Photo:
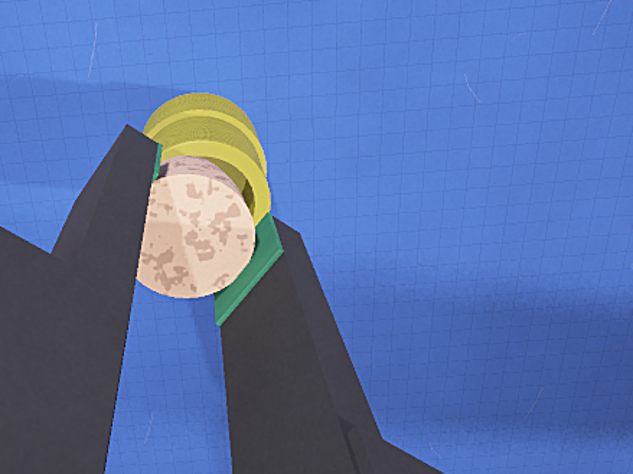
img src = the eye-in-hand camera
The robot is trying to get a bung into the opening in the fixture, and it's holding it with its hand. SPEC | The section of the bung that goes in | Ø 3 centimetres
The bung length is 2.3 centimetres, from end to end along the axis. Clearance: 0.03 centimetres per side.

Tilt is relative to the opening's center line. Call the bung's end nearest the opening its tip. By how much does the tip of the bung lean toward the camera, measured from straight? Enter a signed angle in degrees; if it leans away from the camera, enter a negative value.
-2°
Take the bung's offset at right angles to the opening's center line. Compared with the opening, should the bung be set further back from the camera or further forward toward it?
Further back
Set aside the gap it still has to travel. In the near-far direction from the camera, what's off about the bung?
It's too near the camera.
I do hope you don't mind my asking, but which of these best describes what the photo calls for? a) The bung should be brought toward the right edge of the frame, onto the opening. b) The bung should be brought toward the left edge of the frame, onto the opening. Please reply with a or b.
a
